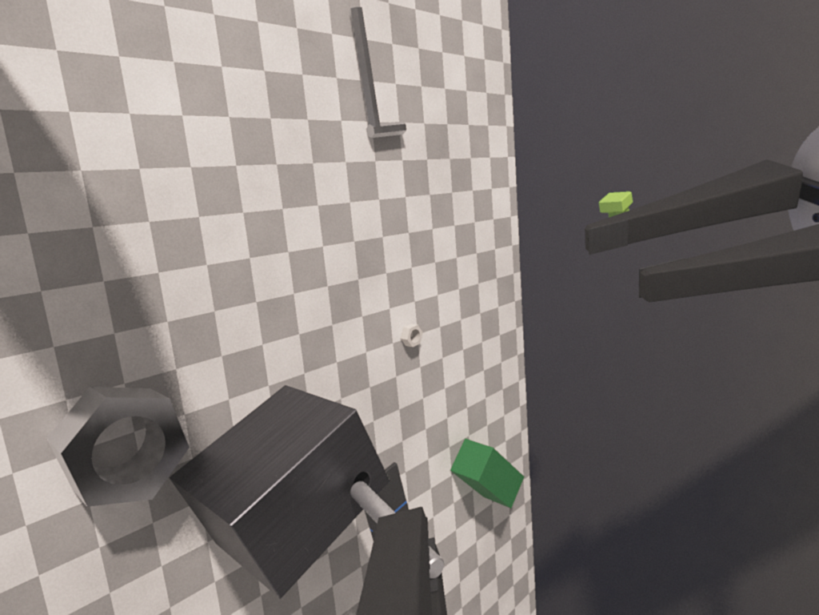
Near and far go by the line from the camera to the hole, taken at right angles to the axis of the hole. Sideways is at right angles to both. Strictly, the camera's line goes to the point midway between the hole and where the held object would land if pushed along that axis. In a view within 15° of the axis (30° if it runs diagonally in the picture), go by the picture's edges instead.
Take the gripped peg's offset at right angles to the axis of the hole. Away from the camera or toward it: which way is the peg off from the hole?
toward
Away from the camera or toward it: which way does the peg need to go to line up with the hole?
away
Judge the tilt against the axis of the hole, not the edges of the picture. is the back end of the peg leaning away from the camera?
no
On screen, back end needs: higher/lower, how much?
Higher, 11°
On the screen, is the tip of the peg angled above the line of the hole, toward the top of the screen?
Yes
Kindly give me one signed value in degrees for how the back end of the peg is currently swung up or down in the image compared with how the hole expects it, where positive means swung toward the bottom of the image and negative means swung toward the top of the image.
+11°
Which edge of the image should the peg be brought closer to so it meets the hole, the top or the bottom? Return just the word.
top
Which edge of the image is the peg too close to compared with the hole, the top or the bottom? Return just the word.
bottom
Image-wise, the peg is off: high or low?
Low
